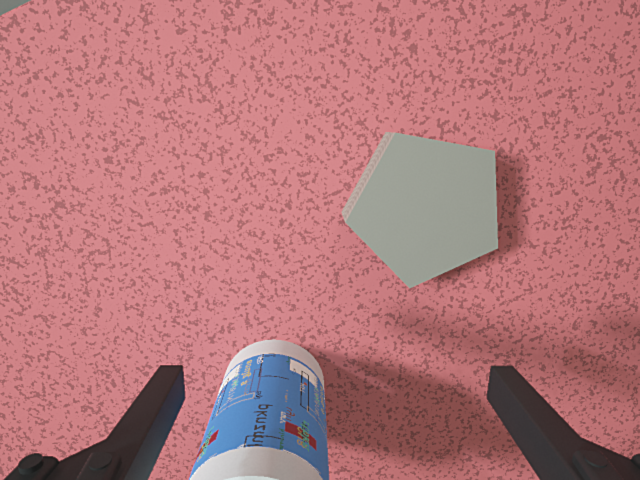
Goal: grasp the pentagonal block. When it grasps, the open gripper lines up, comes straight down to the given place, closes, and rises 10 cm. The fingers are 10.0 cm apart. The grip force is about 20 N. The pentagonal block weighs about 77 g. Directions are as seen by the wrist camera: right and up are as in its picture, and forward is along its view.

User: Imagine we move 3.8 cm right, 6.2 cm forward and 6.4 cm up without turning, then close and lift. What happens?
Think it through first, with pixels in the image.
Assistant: Open fingertips: (306, 201) and (515, 204)
Their height above the table: 1.4 cm
Way in: clear.
The fingers overlap it by 1.1 cm from their tips.
Width at the pads: 6.8 cm
Once gripped, the pads press on it about 20° from head-on.
Weight: about 77 g
Center of mass: (421, 205), 0.3 cm horizontally from the middle of where it's gripped
The pads can hold that.
Answer: It's held firmly, and lifts cleanly.

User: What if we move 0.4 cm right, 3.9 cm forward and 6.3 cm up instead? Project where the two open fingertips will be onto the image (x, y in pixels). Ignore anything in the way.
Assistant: (225, 200) and (461, 202)

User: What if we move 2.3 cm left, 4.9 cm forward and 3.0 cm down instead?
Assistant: (168, 413) and (394, 413)

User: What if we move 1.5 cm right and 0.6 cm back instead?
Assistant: (227, 388) and (543, 388)

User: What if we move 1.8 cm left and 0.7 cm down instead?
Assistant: (129, 403) and (434, 403)

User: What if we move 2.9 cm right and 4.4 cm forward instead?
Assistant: (284, 347) and (513, 348)

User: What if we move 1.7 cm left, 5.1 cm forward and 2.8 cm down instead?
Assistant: (184, 405) and (406, 405)
